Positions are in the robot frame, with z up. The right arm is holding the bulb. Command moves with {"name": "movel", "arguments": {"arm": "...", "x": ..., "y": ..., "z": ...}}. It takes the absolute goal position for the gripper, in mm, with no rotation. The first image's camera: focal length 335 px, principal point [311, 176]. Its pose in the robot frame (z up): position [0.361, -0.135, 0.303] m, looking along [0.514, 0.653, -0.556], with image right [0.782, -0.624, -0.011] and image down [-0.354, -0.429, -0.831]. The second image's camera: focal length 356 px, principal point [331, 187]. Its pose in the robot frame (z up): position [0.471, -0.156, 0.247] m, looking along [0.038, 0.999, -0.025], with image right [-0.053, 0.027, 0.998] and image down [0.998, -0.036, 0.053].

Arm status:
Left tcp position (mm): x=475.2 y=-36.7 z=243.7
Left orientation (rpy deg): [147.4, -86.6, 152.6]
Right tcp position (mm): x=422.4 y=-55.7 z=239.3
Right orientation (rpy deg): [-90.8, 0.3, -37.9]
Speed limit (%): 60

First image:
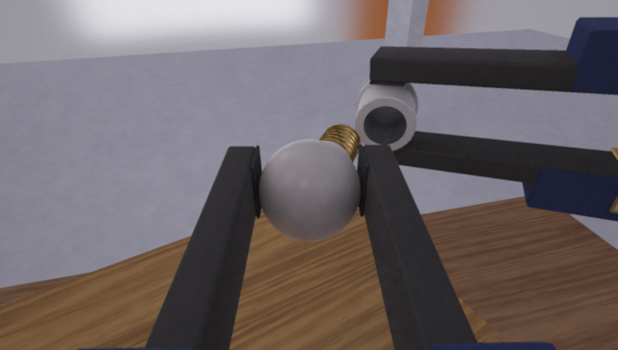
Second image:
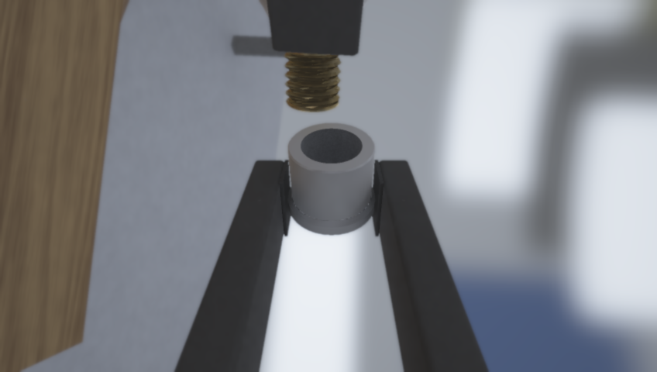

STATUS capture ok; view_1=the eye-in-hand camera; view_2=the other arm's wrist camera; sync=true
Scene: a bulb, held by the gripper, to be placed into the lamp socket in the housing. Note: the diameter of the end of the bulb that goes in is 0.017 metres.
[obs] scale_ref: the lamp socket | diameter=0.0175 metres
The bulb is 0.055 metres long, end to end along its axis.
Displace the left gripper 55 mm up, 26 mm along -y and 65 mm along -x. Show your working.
Now at x=475.2 y=-36.7 z=243.7
Move by x=-65.0 y=-26.0 z=55.0
x: 475.2 - 65.0 = 410.2
y: -36.7 - 26.0 = -62.7
z: 243.7 + 55.0 = 298.7
Answer: {"name": "movel", "arguments": {"arm": "left", "x": 410.2, "y": -62.7, "z": 298.7}}

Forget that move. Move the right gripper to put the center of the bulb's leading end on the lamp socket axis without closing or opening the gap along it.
{"name": "movel", "arguments": {"arm": "right", "x": 432.9, "y": -68.8, "z": 246.1}}
